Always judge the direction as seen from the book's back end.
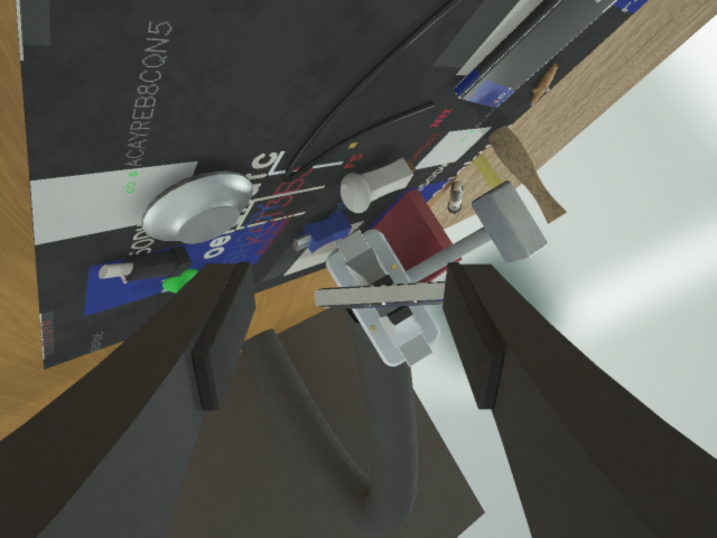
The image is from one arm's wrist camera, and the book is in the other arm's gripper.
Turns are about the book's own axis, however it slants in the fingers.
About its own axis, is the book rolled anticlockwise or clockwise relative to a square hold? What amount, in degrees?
28° anticlockwise
